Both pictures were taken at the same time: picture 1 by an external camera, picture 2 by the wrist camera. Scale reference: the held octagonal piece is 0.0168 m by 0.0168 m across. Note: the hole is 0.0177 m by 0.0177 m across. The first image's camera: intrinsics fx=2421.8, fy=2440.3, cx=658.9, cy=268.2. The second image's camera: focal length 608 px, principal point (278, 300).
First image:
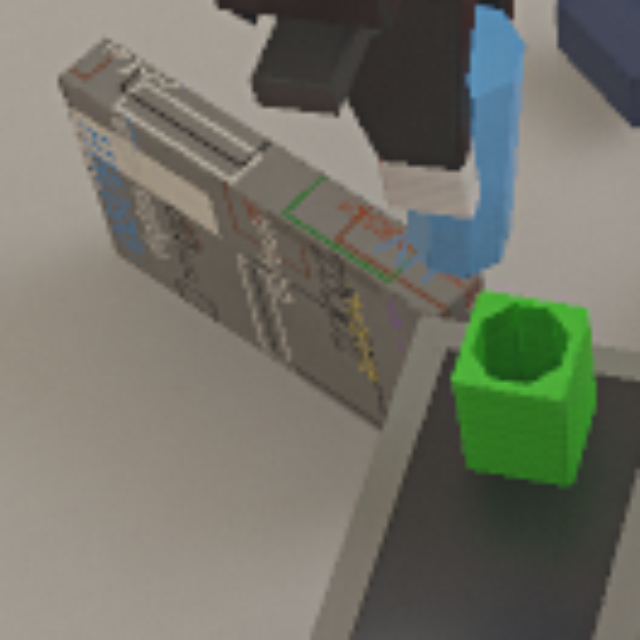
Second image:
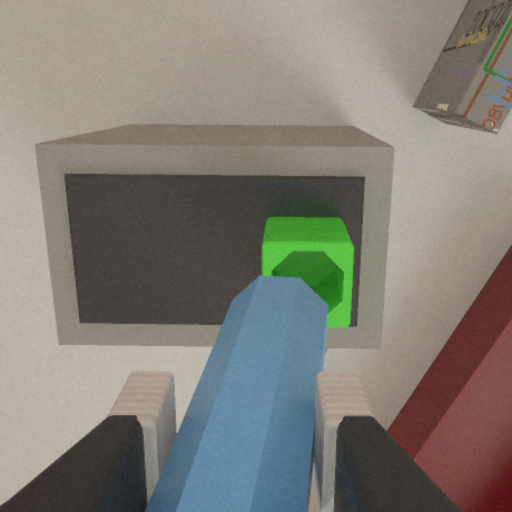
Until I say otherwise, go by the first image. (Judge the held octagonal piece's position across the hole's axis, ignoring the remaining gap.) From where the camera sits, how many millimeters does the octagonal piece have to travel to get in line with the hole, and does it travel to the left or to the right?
8.2 mm, to the right

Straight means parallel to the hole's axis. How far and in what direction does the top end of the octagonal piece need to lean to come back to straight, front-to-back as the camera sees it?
8.9° away from the camera

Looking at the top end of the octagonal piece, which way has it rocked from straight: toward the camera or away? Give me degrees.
Toward the camera, 8.9°

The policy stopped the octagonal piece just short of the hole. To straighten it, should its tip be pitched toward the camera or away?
Its tip should be pitched toward the camera.

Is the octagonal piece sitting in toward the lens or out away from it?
in

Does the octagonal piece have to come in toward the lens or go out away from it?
out

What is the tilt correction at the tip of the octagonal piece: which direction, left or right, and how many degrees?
Right, 5.6°

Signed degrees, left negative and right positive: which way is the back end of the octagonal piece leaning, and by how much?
+5.6°
